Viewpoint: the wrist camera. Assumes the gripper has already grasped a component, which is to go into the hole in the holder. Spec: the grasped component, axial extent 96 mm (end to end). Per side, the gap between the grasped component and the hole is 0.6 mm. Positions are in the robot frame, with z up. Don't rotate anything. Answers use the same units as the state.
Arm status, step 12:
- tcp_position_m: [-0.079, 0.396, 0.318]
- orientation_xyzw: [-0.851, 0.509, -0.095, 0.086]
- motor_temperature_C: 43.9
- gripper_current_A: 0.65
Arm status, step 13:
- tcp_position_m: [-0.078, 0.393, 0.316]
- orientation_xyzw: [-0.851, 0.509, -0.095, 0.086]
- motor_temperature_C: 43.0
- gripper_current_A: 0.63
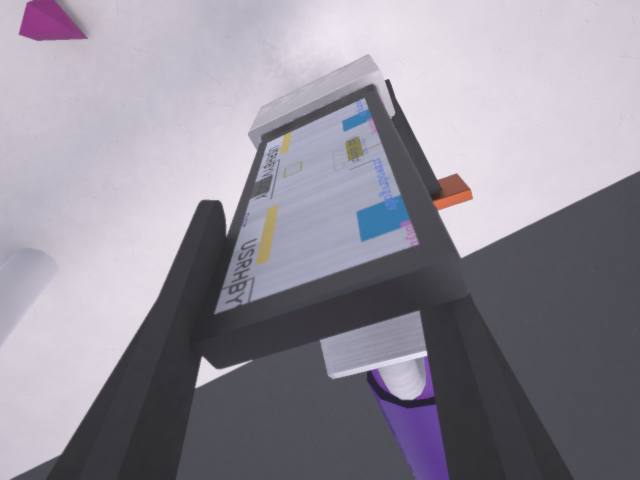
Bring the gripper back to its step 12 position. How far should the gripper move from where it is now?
[-0.001, 0.003, 0.002]

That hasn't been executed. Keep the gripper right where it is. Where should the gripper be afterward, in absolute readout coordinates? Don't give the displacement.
[-0.078, 0.393, 0.316]

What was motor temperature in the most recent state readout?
43.0 C
